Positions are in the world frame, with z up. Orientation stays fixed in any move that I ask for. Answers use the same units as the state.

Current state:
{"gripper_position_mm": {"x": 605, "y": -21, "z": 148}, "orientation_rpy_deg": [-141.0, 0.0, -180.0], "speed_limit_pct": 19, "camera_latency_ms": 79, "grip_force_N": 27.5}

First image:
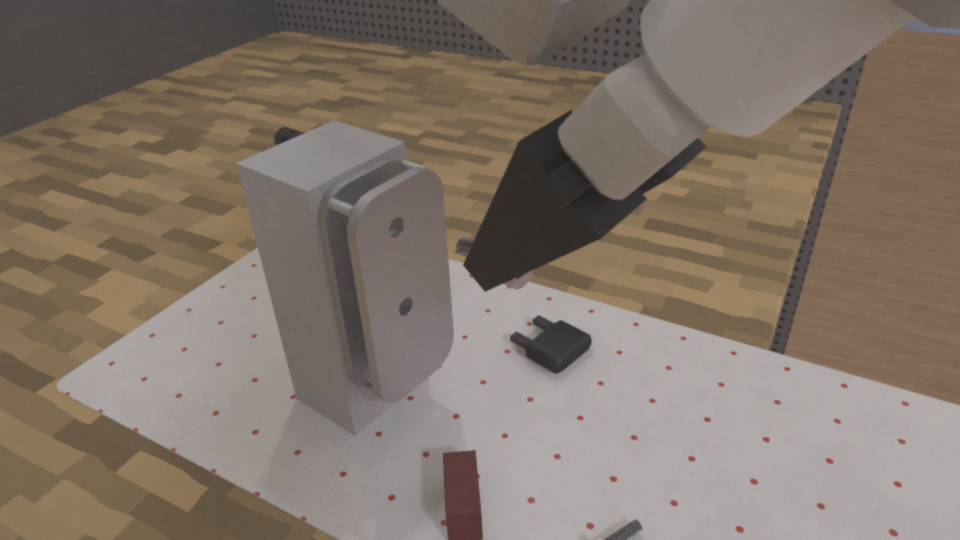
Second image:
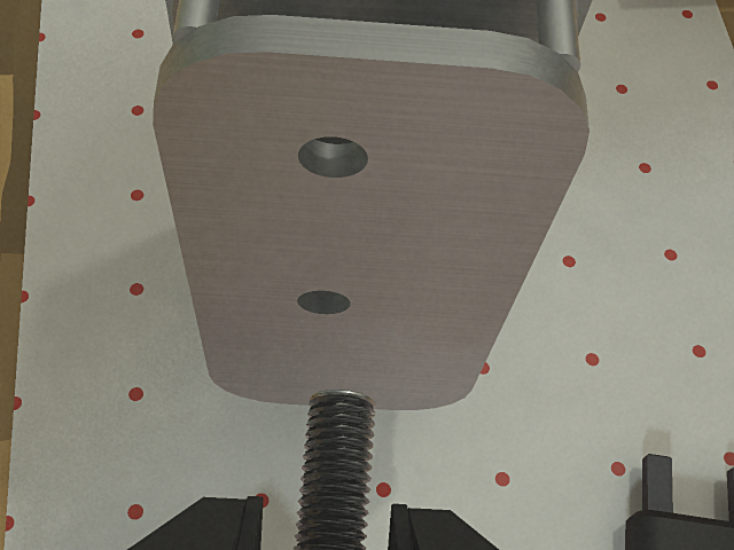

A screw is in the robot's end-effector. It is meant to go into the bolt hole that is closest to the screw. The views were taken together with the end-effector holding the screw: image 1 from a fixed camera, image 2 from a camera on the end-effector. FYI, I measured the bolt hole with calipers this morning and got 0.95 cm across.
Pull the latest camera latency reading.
79 ms
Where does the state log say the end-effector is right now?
{"x": 605, "y": -21, "z": 148}
